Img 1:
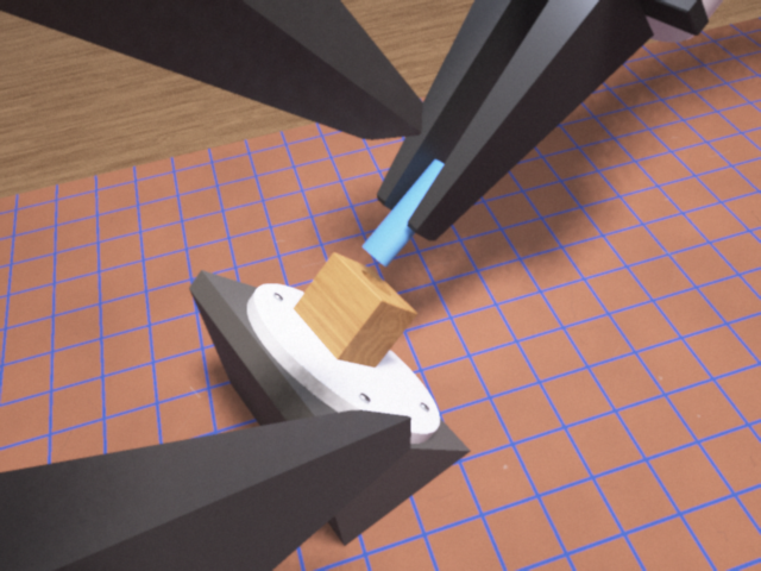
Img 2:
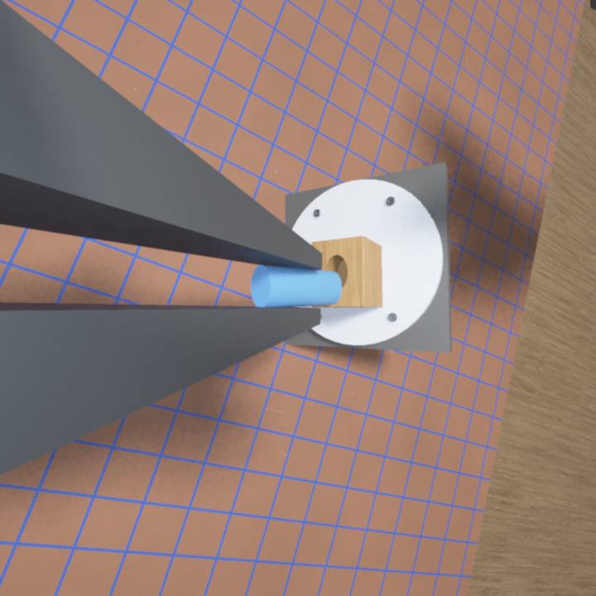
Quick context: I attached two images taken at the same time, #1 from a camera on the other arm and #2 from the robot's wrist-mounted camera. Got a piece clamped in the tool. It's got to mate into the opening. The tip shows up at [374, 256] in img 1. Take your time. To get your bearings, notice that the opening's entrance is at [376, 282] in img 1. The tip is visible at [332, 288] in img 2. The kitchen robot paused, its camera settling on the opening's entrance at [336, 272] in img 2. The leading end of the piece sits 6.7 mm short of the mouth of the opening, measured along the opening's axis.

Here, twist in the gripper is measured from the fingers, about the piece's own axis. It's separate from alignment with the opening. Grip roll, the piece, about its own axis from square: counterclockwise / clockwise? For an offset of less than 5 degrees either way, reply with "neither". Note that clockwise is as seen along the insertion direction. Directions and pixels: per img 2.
neither
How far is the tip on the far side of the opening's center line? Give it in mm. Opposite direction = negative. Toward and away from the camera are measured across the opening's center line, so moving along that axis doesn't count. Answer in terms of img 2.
-2.7
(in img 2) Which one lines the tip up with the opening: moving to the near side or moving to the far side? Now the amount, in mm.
far side, 2.7 mm
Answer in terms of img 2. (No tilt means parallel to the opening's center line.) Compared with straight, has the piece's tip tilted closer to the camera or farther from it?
Closer to the camera.
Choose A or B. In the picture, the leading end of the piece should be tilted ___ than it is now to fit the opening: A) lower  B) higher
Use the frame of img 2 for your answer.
A
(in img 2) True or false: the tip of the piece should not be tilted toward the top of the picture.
True
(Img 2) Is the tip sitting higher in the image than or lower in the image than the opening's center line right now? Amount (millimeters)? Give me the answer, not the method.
lower, 6.5 mm
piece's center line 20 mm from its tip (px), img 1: [409, 215]
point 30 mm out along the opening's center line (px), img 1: [426, 217]
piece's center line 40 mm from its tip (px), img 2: [263, 286]
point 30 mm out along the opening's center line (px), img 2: [301, 265]
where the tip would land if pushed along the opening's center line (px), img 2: [339, 288]
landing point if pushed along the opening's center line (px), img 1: [363, 271]
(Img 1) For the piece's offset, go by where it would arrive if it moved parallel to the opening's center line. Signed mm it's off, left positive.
6.4 mm
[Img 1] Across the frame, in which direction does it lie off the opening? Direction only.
left
